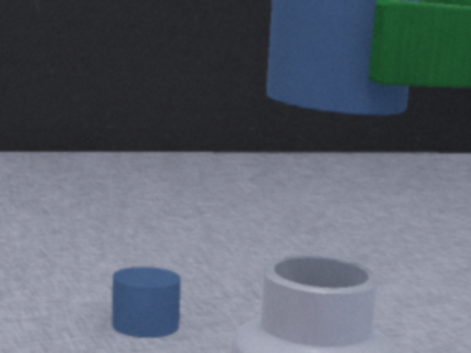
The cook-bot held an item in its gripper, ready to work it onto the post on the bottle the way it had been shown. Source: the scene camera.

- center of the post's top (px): [321, 272]
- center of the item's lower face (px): [336, 101]
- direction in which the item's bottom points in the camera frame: [-0.11, 0.92, 0.38]
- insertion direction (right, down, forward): [-0.11, 0.92, 0.38]
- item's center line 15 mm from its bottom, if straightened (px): [342, 35]
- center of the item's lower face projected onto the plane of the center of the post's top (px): [321, 272]
